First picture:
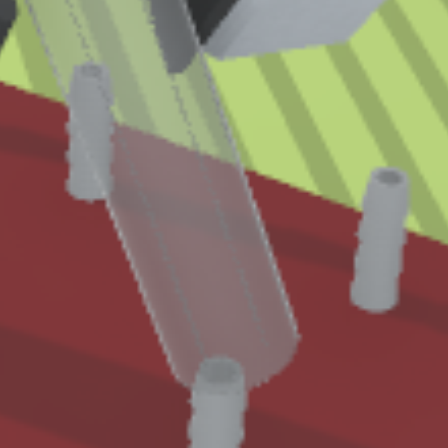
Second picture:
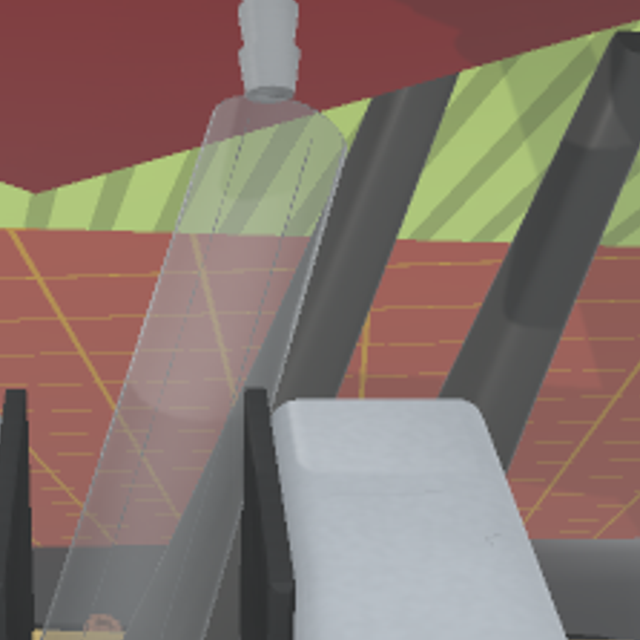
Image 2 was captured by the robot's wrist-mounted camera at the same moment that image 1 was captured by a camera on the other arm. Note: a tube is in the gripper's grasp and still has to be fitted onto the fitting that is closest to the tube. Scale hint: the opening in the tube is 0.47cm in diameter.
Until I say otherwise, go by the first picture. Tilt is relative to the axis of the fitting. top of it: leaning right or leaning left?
left

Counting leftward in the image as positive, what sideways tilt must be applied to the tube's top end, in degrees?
-19°

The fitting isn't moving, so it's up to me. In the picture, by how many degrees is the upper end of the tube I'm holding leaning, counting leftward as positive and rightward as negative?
19°

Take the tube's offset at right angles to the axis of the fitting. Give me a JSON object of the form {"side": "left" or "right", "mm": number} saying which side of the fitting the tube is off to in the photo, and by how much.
{"side": "right", "mm": 1.0}
